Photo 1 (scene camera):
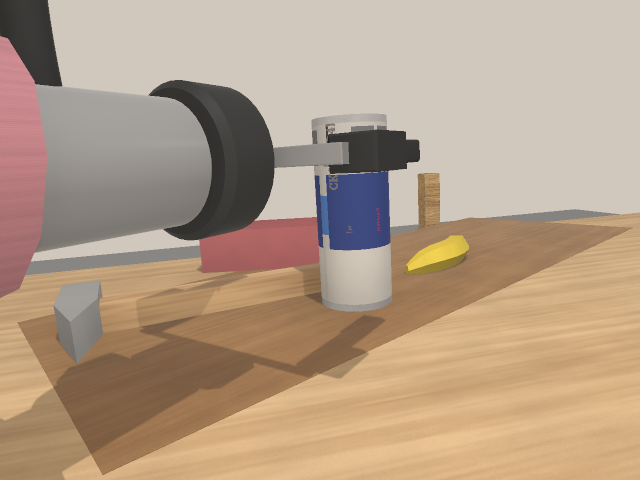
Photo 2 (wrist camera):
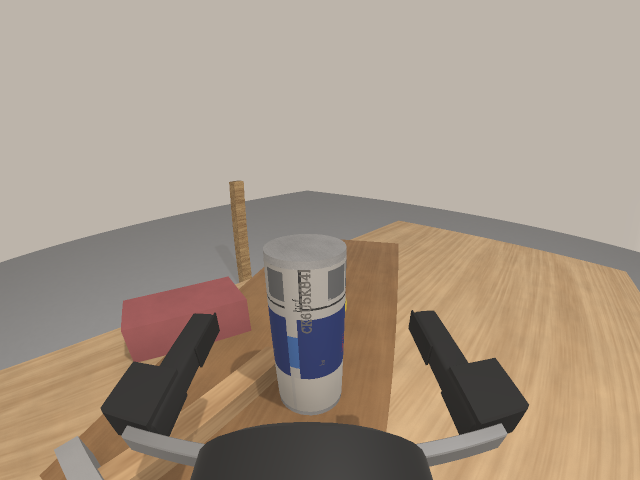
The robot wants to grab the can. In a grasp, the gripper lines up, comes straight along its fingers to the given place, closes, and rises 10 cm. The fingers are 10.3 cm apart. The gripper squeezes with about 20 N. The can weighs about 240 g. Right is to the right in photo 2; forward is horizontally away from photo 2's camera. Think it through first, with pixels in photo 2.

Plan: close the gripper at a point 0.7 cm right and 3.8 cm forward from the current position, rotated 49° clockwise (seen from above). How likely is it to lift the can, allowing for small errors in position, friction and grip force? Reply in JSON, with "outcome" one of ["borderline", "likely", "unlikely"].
Open fingertips: (280, 266) and (390, 322)
Their height above the table: 10.7 cm
Way in: clear.
The fingers overlap it by 3.0 cm from their tips.
Width at the pads: 5.4 cm
Once gripped, the pads press on it about 10° from head-on.
Weight: about 240 g
Center of mass: (307, 332)
The pads can hold that.
Answer: {"outcome": "likely"}
